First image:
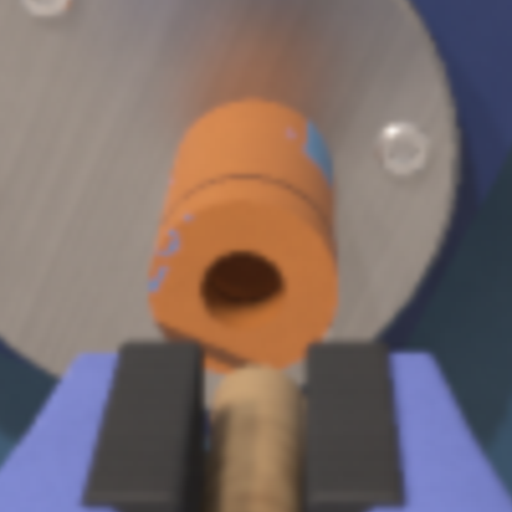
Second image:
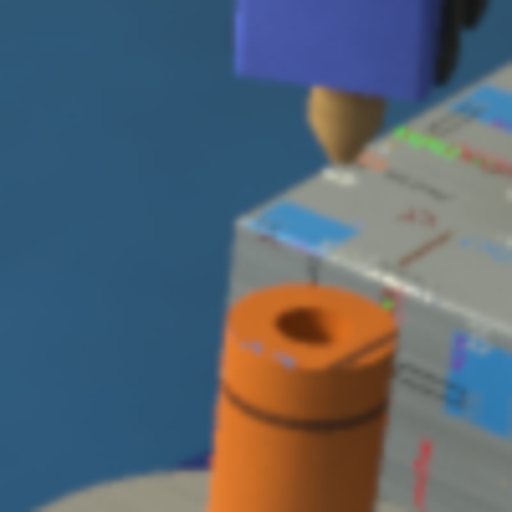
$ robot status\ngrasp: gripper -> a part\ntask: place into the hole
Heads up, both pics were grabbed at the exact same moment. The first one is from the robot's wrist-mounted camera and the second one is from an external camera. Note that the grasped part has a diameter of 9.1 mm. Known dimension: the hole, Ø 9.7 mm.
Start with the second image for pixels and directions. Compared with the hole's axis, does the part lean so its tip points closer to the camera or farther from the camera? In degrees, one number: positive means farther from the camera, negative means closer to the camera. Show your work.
Tip at x=343, y=160
10 mm back along its center line: x=349, y=87
If it were straight, that would be at x=352, y=88
The difference has a component of 0.3 px farther from the camera
At about 3.63 px/mm, that's 0.3 / 3.63 = 0.1 mm
Its rear end leans asin(0.1 / 10) = 1° that way, so its tip points closer to the camera
Answer: -1
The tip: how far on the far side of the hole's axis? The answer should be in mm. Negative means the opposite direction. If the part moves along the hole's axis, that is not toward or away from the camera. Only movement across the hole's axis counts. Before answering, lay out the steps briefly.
The second image: tip at x=343, y=160, hole at x=312, y=326
The first image: tip at x=260, y=385, hole at x=243, y=290
Let g be the gap along the axis, d the offset away from the second image's camera, and s the offset to the right in the second image
s ≈ 1.4 mm
In the second image it looks 21.0 mm out along the axis: 0.87 g + 0.5 d = 21.0
In the first image it looks 2.6 mm across the axis (right is positive): 0.96 d + 0.28 s = 2.6
Solving: g = 22.8 mm, d = 2.3 mm
Answer: 2.3
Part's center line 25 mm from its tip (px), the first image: x=253, y=499
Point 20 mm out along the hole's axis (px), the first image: x=236, y=365
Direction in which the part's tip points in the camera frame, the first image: [0.00, -0.33, 0.94]
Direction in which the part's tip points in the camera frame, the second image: [0.04, 0.85, 0.53]
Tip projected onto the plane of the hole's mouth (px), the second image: x=325, y=318
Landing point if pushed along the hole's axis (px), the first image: x=265, y=298
